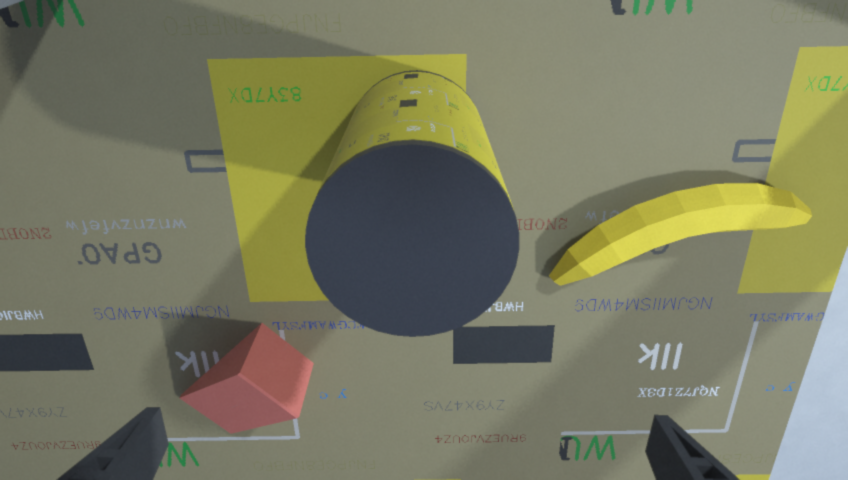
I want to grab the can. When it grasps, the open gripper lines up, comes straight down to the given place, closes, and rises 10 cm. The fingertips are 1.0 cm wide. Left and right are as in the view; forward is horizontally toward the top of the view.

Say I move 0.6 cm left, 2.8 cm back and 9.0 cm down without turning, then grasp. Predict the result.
It slips out as the fingers close.
